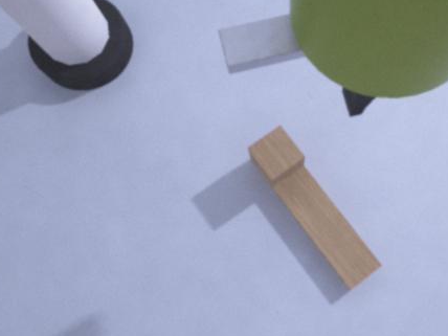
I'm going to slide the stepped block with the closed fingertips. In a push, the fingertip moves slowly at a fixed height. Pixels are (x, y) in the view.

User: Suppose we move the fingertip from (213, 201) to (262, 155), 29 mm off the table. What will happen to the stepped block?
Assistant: It slides, and turns clockwise by about 10° (seen from above).
